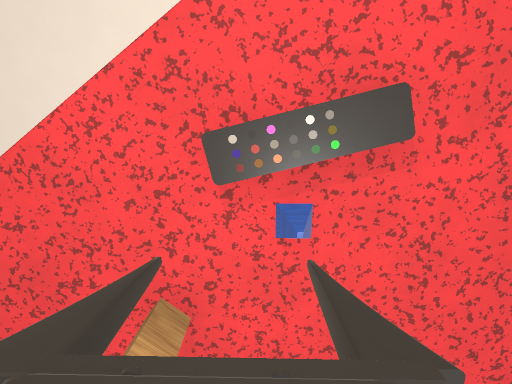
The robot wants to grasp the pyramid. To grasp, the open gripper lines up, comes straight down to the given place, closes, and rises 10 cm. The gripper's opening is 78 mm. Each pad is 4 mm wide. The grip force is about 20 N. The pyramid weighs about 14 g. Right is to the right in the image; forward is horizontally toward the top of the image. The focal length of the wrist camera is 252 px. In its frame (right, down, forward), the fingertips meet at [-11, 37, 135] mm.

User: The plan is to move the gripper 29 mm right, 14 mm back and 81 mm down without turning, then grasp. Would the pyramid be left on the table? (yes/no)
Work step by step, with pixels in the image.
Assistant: Open fingertips: [230, 231] and [321, 232]
Their height above the table: 22 mm
Way in: clear.
The fingers overlap it by 13 mm from their tips.
Width at the pads: 15 mm
Once gripped, the pads press on it about 25° from head-on.
Weight: about 14 g
Center of mass: [295, 224], 3 mm horizontally from the middle of where it's gripped
The pads can hold that.
Answer: no

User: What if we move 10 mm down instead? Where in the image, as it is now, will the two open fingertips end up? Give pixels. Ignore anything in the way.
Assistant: [168, 251] and [303, 254]

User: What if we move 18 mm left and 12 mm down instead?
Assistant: [137, 251] and [272, 254]

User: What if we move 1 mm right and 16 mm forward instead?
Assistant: [161, 231] and [310, 234]

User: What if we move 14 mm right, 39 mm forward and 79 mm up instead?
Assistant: [71, 263] and [463, 271]

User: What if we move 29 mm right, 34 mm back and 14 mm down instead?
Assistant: [220, 299] and [346, 302]

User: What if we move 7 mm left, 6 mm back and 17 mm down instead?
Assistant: [161, 256] and [290, 258]

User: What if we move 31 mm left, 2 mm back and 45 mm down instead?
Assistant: [141, 233] and [251, 235]

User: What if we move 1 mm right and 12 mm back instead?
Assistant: [164, 280] and [307, 283]
